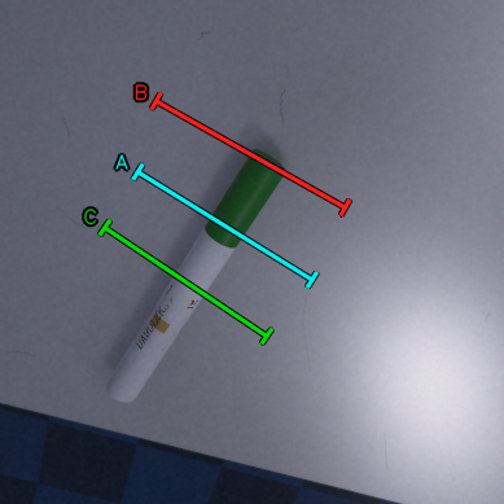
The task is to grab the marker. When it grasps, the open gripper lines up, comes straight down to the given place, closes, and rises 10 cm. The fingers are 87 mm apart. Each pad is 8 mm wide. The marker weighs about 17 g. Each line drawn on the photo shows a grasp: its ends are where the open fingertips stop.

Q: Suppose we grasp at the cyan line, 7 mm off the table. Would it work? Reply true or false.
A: true
